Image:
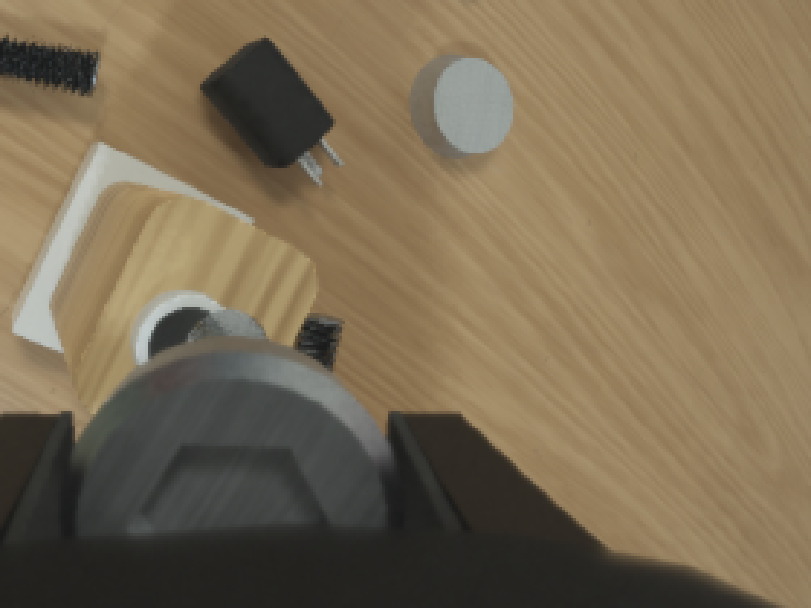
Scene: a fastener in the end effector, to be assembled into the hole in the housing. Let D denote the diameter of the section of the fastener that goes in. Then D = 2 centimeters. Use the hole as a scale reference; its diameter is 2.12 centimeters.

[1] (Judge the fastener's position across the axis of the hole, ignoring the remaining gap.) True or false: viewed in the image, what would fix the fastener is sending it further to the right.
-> False

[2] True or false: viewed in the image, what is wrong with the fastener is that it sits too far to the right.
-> True

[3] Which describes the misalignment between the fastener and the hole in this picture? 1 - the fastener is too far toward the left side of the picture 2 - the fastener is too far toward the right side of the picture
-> 2

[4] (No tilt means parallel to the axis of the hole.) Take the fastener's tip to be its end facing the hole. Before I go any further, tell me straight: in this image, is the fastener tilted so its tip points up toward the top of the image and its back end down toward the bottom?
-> No

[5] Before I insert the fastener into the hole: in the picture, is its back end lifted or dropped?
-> Lifted

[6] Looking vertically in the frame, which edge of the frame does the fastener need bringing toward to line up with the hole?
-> The bottom edge

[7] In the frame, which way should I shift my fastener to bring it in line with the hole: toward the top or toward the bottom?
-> bottom

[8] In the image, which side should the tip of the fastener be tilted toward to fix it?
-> Left
